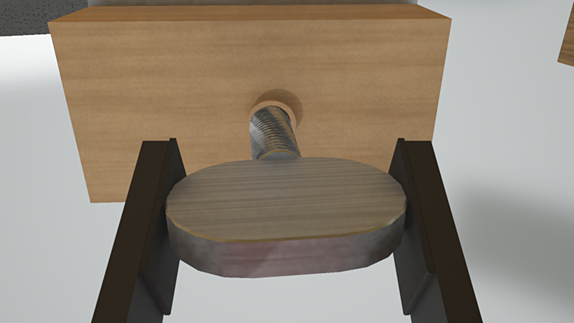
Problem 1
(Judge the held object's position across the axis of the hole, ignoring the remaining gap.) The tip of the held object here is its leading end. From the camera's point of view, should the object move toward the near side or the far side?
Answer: Toward the far side.

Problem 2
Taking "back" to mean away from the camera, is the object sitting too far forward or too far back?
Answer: too far forward

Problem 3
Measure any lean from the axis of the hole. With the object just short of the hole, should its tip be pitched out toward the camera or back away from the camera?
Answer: Out toward the camera

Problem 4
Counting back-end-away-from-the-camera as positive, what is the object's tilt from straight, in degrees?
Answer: -3 degrees

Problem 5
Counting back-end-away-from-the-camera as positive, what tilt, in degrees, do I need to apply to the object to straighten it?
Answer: 3 degrees

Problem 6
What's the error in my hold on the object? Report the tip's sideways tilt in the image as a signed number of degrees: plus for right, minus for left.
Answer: -3°
